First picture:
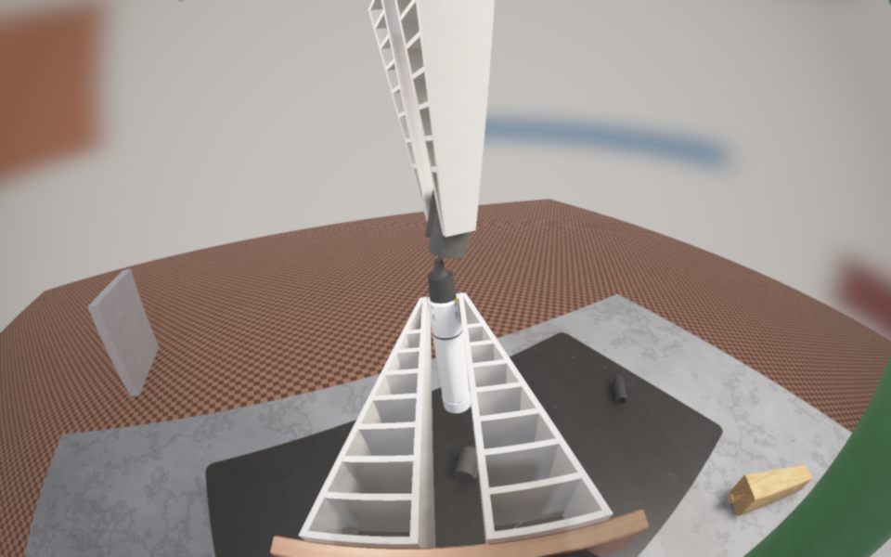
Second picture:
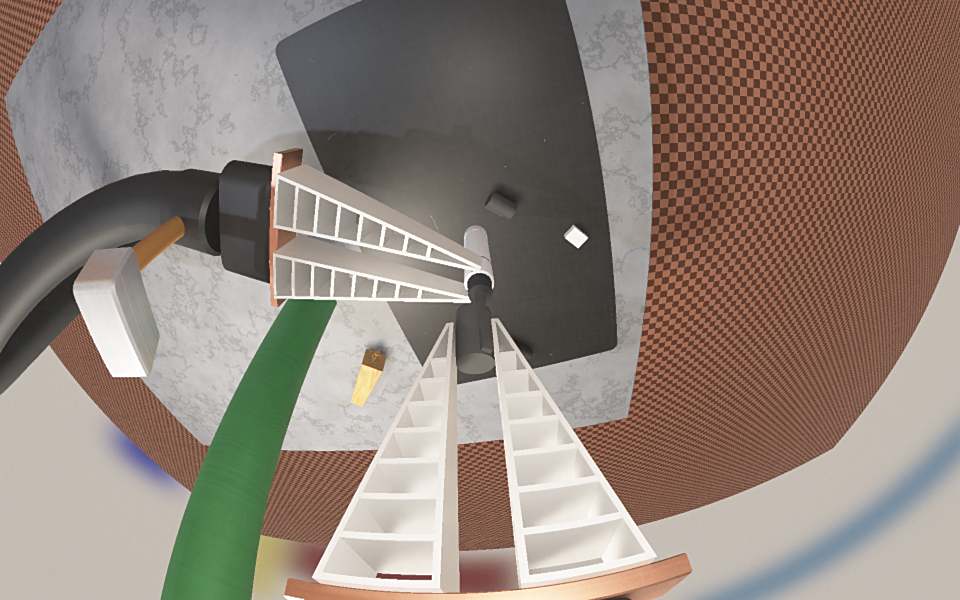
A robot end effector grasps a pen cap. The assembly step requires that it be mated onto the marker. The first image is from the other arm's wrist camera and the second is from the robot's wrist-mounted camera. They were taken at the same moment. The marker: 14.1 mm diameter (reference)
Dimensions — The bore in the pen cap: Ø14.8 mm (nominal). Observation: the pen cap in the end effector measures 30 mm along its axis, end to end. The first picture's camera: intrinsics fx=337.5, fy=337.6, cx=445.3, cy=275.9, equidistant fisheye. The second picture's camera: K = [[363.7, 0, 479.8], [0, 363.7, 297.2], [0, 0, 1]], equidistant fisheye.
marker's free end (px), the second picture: (481, 303)
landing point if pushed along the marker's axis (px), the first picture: (447, 260)
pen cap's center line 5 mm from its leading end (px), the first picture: (448, 242)
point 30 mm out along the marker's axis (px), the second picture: (483, 338)
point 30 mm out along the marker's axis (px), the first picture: (430, 198)
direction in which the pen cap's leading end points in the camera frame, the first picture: [-0.18, 0.93, 0.32]
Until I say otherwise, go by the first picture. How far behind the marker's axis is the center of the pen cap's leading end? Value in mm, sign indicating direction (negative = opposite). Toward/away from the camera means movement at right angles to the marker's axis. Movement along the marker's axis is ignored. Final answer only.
-3.2
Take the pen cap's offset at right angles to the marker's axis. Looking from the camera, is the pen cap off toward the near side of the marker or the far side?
Near side
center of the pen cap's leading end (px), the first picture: (446, 253)
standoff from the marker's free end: 3.8 mm
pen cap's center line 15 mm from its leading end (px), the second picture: (474, 337)
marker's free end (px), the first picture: (438, 259)
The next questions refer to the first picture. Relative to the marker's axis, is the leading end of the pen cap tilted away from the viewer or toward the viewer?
toward
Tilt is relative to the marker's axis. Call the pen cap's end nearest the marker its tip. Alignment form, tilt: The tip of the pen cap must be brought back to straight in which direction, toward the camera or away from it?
The tip must be brought back 5° away from the camera.
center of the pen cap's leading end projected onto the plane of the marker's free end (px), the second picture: (472, 309)
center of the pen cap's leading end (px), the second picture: (473, 313)
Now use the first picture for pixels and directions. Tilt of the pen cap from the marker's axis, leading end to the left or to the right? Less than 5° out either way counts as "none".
left
